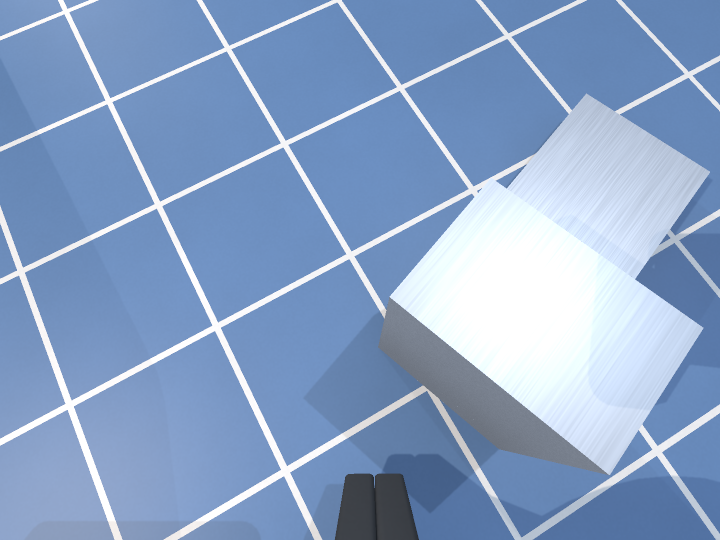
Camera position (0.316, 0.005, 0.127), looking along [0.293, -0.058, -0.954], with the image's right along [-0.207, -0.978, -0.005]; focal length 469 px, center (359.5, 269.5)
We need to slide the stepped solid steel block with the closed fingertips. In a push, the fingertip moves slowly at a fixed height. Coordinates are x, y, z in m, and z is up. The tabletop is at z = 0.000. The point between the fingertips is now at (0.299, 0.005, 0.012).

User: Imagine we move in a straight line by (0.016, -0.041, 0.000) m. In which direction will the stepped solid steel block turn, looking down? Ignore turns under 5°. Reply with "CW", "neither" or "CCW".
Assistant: CCW

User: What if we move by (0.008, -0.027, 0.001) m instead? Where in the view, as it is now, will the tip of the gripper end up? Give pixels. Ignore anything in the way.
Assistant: (482, 430)
